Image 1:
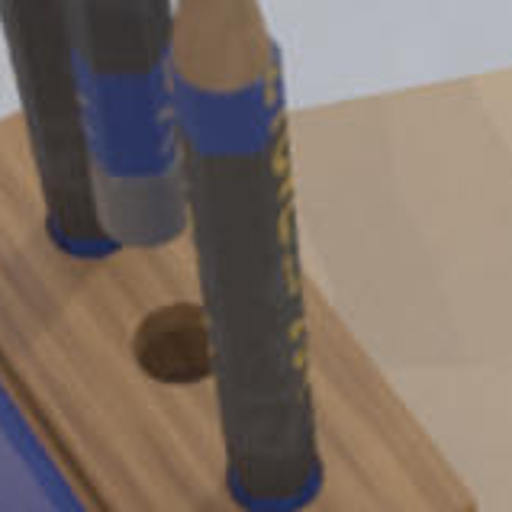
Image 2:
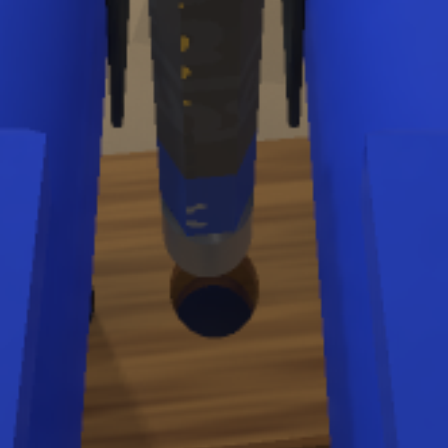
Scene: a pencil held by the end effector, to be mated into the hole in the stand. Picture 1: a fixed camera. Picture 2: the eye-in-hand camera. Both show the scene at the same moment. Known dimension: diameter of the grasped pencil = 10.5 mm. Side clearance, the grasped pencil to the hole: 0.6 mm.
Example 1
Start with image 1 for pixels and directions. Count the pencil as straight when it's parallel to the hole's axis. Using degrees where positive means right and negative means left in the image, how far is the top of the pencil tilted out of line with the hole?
2°

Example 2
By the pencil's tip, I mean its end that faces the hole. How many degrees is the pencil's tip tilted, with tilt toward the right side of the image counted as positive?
-2°
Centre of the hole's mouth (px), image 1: (181, 343)
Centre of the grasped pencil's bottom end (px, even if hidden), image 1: (146, 214)
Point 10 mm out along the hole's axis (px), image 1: (172, 296)
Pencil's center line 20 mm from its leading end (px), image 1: (130, 95)
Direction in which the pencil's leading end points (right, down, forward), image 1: [-0.02, 0.42, 0.91]
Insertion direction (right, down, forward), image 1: [0.00, 0.40, 0.92]
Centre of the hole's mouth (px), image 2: (214, 287)
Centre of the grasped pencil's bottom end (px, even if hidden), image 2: (207, 231)
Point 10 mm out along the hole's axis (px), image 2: (214, 263)
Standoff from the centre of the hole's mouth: 25.3 mm
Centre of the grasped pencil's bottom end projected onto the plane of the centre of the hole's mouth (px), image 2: (207, 296)
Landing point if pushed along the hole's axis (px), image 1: (169, 341)
